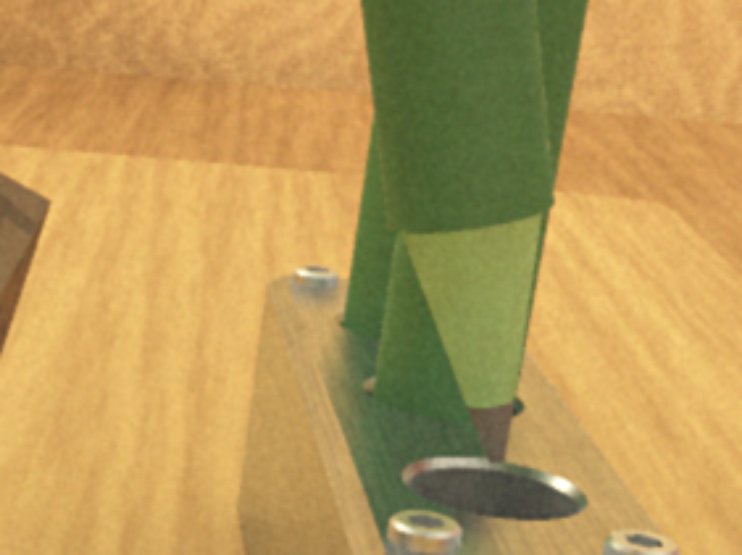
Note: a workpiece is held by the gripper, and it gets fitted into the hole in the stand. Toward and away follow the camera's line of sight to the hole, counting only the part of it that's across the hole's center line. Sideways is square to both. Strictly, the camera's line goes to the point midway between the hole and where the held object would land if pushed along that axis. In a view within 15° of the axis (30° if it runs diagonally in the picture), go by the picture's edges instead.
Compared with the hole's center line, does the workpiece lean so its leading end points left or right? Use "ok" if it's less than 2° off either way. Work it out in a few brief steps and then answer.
Leading end at (496, 460)
30 mm back along its center line: (461, 137)
If it were straight, that would be at (556, 135)
The difference has a component of 92.9 px left
At about 12.03 px/mm, that's 92.9 / 12.03 = 7.7 mm
Its top leans asin(7.7 / 30) = 15° that way, so its leading end points right
Answer: right
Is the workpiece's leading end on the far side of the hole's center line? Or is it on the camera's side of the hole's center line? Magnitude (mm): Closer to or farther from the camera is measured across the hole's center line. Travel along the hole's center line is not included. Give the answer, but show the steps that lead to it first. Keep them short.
Leading end at (496, 460), hole at (493, 487)
Gap along the axis ≈ 1.2 mm
Pushed straight in, it lands at (494, 473)
Its miss has a component of 14.2 px away from the camera
Scale that way ≈ 3.44 px/mm
Offset = 14.2 / 3.44 = 4.1 mm
Answer: 4.1 mm to the far side
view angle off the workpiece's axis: 72°
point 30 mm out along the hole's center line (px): (553, 157)
